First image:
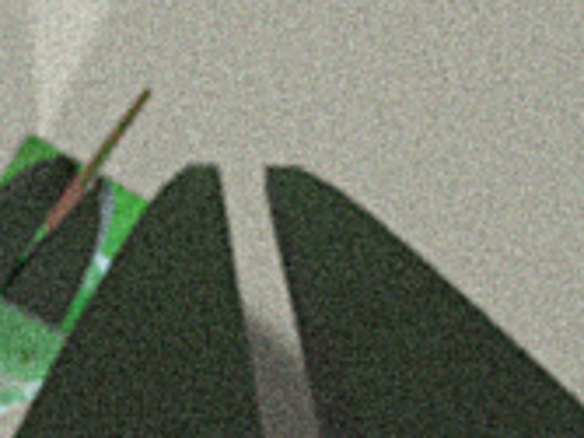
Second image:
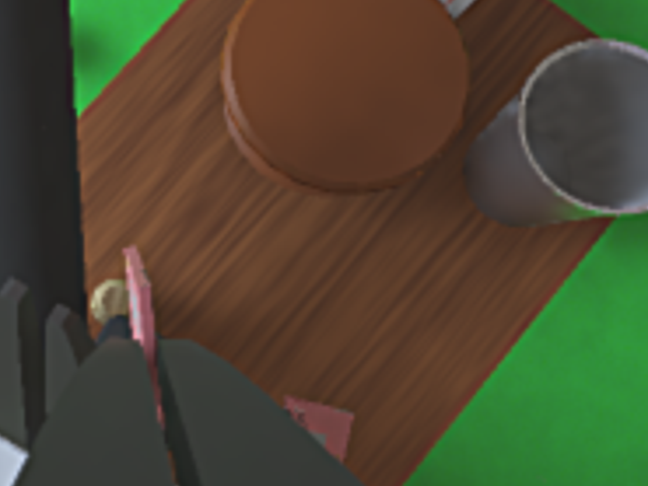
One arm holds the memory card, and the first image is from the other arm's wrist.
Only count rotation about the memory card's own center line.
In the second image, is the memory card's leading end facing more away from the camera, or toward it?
away

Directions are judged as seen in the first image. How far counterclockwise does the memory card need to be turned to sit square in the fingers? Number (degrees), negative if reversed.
6
